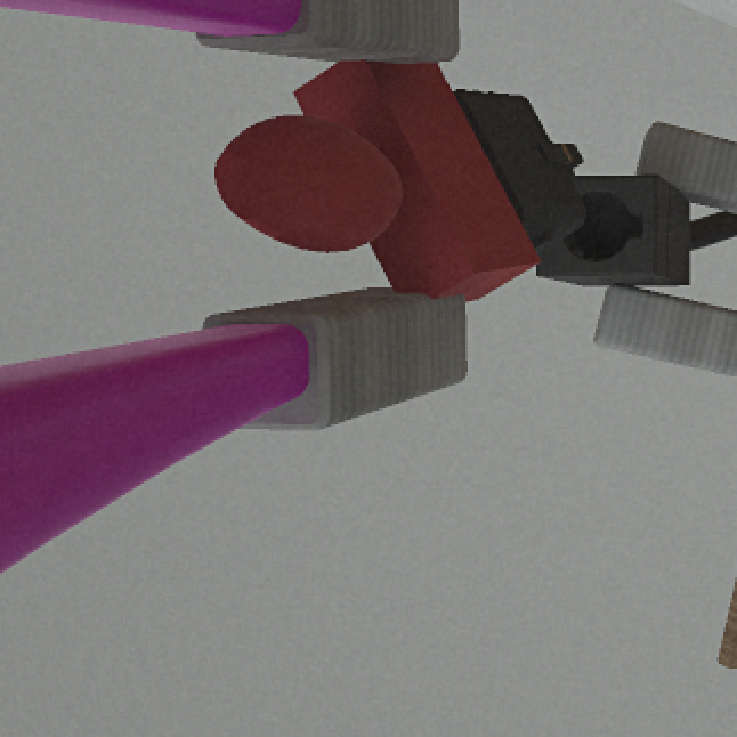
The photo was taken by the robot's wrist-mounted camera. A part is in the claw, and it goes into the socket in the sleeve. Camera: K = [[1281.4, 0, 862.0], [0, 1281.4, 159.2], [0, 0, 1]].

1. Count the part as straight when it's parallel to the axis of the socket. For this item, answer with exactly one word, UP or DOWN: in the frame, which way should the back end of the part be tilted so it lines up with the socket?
UP

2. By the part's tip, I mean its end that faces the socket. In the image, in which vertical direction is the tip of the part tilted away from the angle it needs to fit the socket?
Up

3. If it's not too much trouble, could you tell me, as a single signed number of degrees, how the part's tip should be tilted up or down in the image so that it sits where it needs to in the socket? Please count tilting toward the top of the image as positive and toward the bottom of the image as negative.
-8°

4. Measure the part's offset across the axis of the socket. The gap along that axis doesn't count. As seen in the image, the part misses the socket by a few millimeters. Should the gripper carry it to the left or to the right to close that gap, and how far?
To the right, 1.0 mm

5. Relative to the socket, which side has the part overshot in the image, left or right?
Left

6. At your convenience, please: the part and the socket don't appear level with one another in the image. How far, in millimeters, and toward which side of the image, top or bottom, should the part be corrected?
Toward the bottom, 3.0 mm

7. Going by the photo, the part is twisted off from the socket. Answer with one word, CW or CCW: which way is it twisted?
CCW

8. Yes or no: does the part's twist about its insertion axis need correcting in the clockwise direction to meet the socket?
Yes

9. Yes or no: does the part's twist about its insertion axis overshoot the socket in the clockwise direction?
No

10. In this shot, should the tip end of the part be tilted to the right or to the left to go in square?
It should be tilted to the left.

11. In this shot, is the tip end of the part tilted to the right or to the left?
It's tilted to the right.

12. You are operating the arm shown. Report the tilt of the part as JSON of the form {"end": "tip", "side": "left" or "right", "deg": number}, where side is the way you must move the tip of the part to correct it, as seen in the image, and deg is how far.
{"end": "tip", "side": "left", "deg": 11}
